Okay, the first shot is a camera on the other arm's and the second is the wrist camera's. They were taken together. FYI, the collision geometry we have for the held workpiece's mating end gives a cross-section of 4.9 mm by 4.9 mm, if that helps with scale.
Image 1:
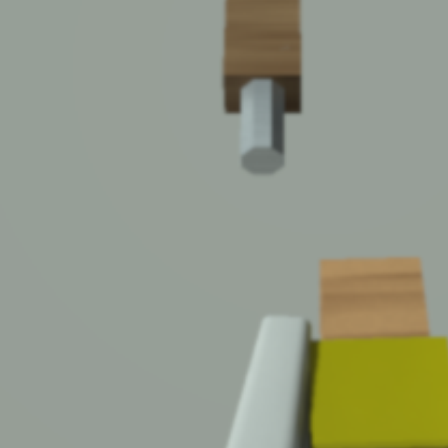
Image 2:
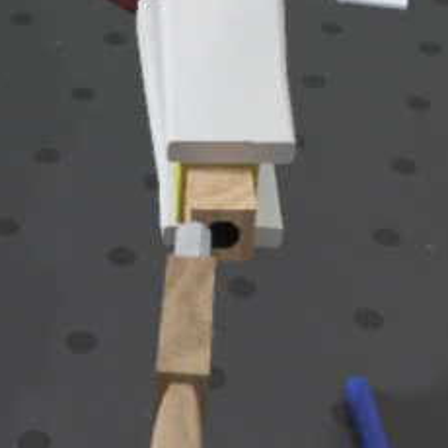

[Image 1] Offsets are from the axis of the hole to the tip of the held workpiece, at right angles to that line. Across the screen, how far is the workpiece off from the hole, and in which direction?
10.9 mm to the left
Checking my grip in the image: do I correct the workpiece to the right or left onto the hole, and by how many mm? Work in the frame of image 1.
Right, 10.9 mm
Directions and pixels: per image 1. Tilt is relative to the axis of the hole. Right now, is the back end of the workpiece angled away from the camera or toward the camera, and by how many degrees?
Toward the camera, 5 degrees
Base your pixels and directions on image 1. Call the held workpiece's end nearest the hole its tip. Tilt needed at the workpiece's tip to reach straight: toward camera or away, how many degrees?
Toward, 5°
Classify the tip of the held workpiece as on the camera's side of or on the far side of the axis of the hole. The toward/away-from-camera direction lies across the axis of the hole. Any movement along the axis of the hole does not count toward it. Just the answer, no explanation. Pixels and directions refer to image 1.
camera's side
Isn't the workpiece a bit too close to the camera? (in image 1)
Yes
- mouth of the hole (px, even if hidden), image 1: (368, 291)
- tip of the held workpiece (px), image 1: (262, 161)
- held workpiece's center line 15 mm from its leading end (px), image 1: (263, 67)
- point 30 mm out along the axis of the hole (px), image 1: (353, 108)
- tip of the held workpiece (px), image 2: (193, 235)
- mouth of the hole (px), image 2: (221, 235)
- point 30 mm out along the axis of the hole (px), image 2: (236, 366)
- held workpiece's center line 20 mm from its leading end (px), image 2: (186, 328)
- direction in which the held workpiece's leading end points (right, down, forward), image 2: [0.11, -0.62, 0.78]
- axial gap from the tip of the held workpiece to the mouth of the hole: 14.5 mm
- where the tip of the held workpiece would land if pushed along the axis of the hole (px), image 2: (189, 177)
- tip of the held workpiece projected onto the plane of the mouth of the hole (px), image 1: (262, 256)
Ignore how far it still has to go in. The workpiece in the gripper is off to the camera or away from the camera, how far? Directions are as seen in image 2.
To the camera, 11.7 mm.
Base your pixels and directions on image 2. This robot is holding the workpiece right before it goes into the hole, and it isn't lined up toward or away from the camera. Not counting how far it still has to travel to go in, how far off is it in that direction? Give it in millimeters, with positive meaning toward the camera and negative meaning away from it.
+11.7 mm
